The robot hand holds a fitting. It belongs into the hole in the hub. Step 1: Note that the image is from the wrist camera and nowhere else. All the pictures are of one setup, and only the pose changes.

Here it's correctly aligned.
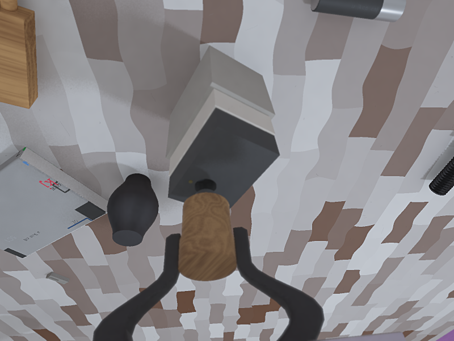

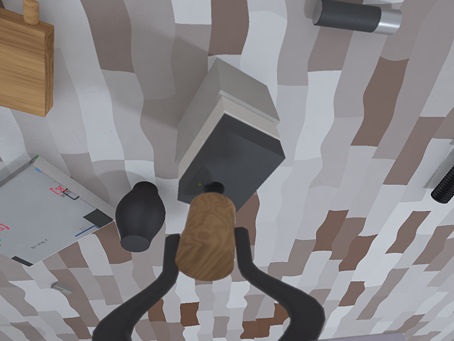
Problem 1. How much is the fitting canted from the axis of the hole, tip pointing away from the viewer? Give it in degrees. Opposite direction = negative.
5

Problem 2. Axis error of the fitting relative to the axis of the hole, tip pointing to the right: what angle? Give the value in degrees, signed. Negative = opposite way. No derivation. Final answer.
8

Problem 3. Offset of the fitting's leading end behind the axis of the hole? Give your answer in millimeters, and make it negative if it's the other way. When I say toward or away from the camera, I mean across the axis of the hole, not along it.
-2.3

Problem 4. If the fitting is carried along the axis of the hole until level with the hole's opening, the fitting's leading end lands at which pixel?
(213, 186)

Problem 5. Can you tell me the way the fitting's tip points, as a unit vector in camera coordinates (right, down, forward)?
[0.07, -0.60, 0.80]

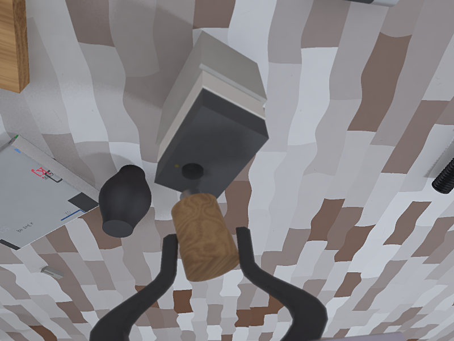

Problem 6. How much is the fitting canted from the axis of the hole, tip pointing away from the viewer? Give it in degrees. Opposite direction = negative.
-7

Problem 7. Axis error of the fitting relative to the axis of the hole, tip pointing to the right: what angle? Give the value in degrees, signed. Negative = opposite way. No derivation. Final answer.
-18

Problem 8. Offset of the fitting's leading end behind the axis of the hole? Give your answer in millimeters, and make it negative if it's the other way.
6.8

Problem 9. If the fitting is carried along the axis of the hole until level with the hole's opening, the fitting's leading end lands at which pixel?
(191, 180)

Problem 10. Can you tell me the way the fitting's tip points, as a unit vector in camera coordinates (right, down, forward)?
[-0.33, -0.75, 0.57]
